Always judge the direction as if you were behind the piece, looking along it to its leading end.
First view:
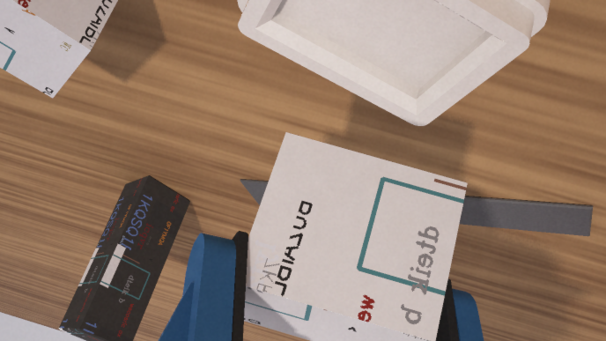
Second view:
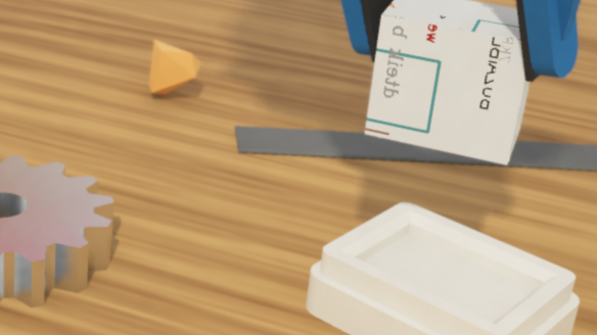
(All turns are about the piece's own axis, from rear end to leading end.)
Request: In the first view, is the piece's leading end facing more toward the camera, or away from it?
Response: Away
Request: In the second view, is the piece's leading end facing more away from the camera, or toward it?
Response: Away
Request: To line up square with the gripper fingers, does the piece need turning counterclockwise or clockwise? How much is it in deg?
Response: 22 degrees clockwise
